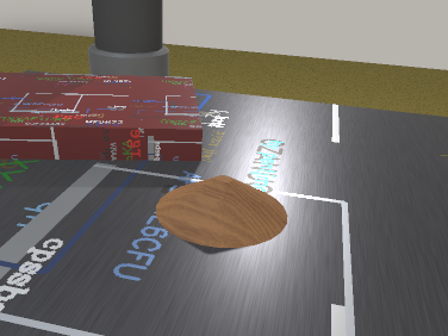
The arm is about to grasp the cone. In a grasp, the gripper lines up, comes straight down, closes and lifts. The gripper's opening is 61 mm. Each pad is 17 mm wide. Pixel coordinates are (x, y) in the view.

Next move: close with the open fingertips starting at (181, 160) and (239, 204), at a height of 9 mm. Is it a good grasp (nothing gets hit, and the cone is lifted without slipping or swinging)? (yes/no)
no
